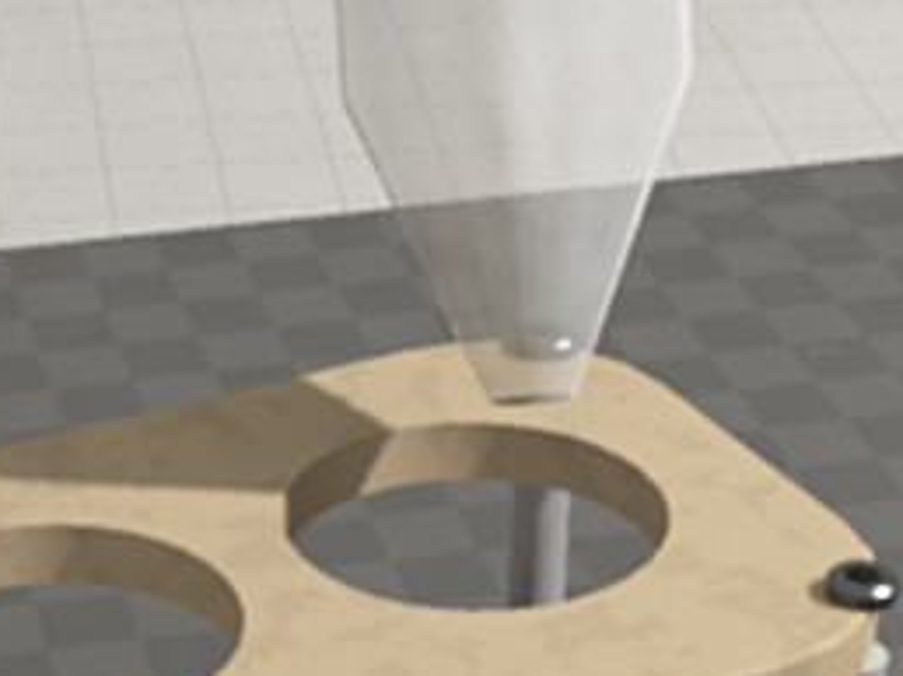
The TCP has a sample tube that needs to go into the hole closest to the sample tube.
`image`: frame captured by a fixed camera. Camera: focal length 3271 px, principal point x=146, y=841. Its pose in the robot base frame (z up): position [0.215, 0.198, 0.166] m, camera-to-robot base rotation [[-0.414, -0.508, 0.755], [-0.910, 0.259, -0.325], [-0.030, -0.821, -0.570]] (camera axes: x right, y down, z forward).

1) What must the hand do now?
Swing the sample tube's back end 5° right and 20° to the near side, pivoting on its tip. Move the sample tube 4.1 mm left and 3.8 mm to the near side. Then guide it straight in.
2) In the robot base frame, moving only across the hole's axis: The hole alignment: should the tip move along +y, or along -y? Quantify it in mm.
+y, 5.5 mm
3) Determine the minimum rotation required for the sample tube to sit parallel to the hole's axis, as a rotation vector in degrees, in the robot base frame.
[-5, -20, 0]
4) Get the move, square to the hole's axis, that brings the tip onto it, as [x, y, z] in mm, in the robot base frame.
[-1.1, 5.5, 0.0]
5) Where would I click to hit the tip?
x=532, y=399
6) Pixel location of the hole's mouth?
x=474, y=512
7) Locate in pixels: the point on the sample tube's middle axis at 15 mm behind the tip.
x=521, y=202
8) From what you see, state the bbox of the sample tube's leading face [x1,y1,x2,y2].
[490, 393, 575, 405]
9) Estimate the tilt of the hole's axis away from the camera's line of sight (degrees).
61°
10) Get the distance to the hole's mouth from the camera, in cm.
25.6 cm
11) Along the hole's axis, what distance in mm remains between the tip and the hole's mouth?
7.9 mm
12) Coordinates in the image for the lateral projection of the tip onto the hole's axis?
x=477, y=421
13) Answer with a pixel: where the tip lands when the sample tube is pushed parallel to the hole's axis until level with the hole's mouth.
x=528, y=490
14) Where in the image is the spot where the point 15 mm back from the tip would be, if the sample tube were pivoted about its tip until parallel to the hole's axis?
x=539, y=218
